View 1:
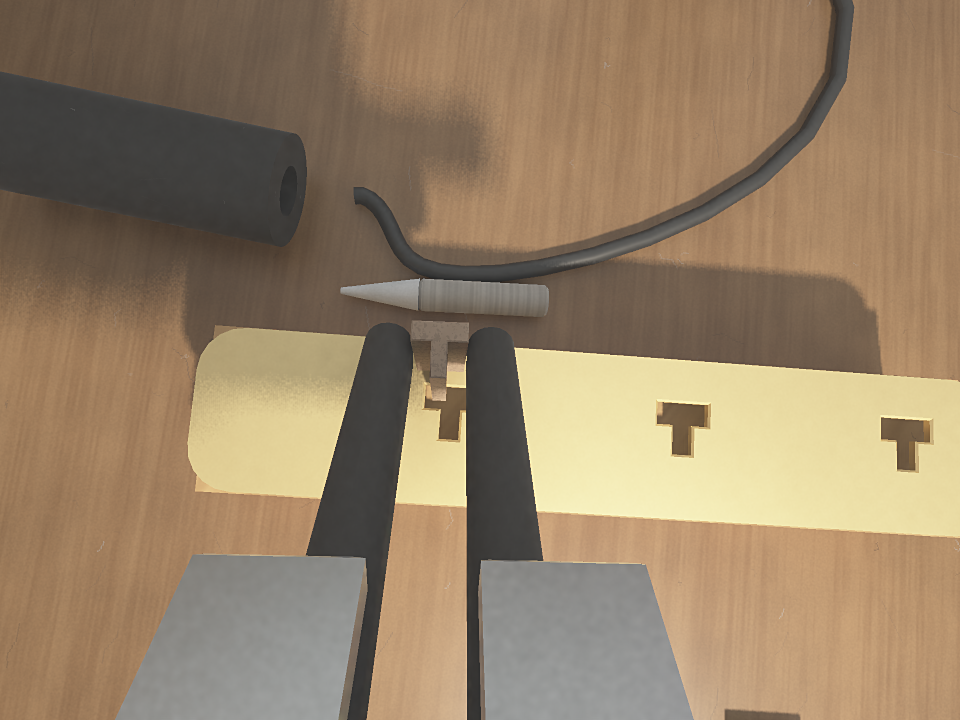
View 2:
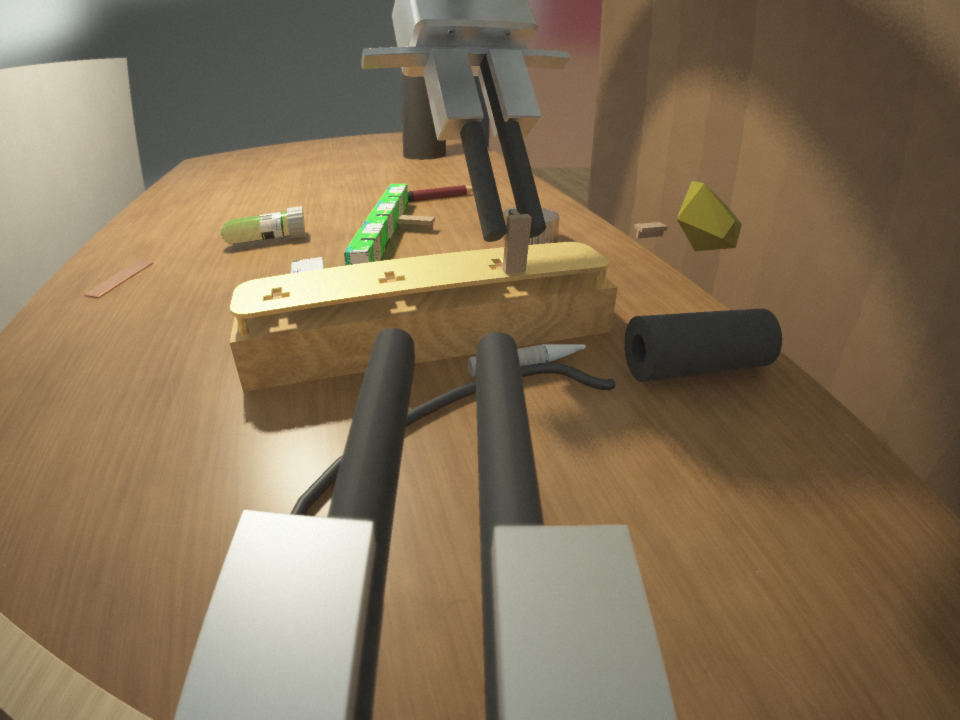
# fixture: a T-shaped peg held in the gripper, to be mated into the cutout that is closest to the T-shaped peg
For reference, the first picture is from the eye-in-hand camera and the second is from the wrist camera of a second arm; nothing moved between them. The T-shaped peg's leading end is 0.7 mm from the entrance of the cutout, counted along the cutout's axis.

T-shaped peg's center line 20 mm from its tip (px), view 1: (439, 361)
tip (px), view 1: (440, 377)
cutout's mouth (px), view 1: (450, 412)
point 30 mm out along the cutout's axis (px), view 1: (451, 409)
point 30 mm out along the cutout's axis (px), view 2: (502, 212)

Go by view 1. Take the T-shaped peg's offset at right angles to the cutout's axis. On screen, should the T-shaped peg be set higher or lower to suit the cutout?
lower
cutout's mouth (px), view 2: (500, 263)
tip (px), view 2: (511, 267)

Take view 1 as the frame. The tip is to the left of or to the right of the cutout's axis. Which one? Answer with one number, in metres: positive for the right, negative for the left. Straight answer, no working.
-0.0026
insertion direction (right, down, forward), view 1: [-0.06, 0.11, 0.99]
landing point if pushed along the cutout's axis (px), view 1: (440, 378)
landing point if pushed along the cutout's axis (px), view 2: (511, 269)
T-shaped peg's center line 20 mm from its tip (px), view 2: (514, 234)
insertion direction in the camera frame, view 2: [-0.02, 0.83, 0.55]

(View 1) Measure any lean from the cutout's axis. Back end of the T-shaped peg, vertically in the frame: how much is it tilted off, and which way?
6°, up

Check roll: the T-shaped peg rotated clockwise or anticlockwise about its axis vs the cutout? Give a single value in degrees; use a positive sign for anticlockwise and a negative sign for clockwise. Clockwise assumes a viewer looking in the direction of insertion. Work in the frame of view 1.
2

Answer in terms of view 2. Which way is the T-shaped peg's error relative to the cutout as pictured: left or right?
Right
